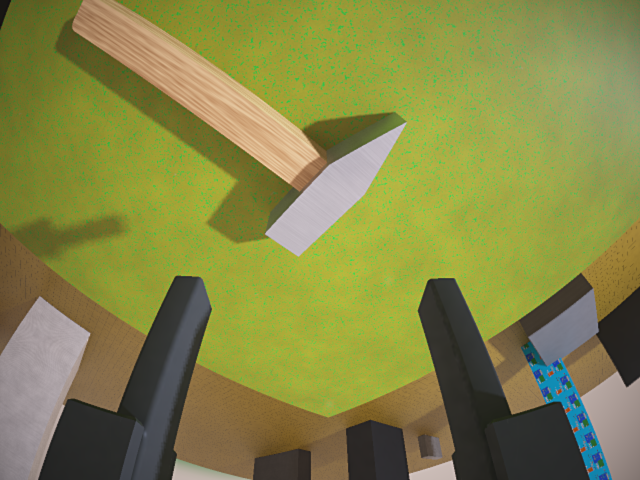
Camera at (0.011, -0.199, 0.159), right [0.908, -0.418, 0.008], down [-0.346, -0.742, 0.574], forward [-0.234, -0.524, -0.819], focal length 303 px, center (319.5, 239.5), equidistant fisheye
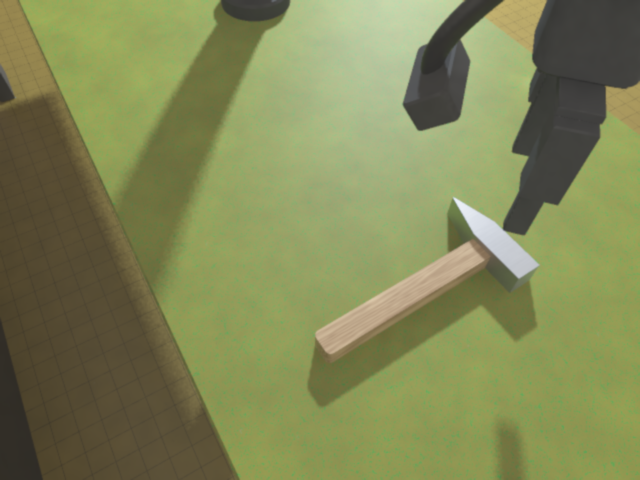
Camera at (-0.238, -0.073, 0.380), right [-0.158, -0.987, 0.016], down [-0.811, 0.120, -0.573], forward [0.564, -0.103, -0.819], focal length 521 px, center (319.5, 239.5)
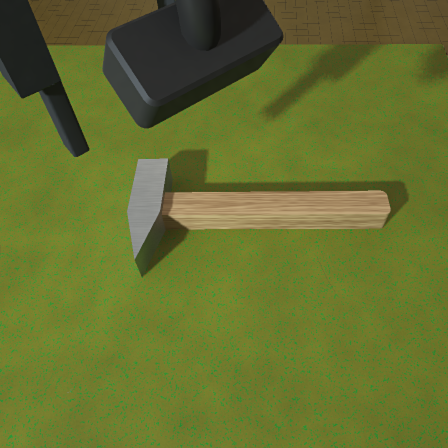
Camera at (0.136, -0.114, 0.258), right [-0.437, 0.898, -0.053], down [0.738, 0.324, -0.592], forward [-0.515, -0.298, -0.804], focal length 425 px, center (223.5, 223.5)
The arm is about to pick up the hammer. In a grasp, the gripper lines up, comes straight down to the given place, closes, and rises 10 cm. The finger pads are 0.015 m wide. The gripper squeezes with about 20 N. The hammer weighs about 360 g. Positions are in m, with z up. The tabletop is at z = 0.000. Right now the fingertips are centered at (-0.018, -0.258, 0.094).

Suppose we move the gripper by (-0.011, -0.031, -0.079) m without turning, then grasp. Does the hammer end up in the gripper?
No

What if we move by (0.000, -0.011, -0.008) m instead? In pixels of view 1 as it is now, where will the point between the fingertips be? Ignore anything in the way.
(329, 300)

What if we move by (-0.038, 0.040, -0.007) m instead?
(150, 228)

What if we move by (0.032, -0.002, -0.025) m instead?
(399, 220)

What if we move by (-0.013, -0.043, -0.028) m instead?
(329, 318)

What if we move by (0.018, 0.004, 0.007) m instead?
(370, 283)

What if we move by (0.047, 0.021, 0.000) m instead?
(450, 179)

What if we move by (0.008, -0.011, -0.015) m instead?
(349, 276)

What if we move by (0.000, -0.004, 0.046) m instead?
(321, 450)
